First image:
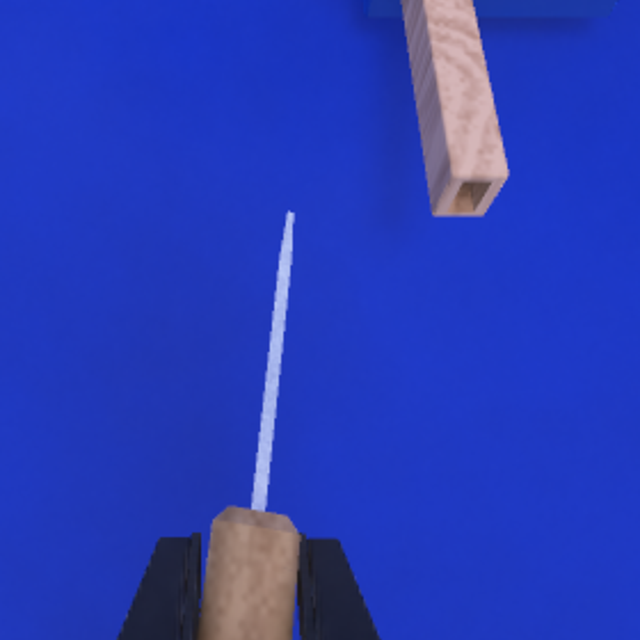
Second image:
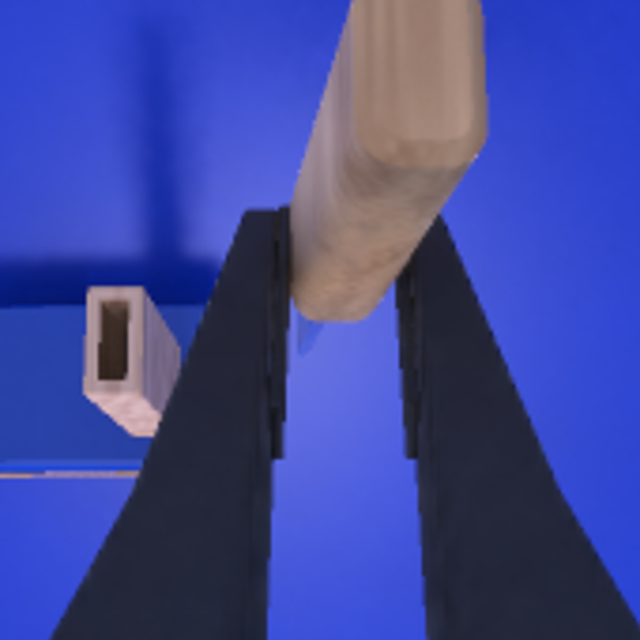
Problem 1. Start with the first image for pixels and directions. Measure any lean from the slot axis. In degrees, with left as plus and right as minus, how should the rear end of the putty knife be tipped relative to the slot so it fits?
-8°
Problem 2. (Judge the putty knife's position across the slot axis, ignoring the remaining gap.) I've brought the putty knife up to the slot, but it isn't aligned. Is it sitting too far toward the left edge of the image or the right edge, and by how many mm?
The left edge, 33.5 mm
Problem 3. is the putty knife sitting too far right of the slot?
no
